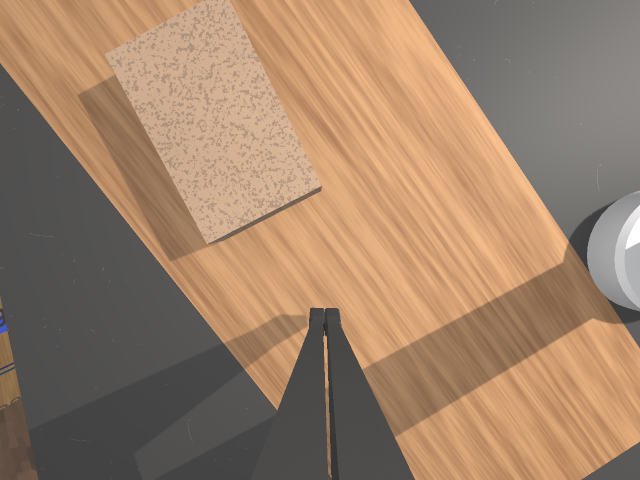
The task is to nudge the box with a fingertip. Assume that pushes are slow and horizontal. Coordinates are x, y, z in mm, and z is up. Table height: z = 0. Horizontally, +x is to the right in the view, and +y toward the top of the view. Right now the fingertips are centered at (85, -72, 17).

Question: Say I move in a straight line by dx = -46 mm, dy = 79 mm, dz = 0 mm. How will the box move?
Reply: It slides along with almost no turn.
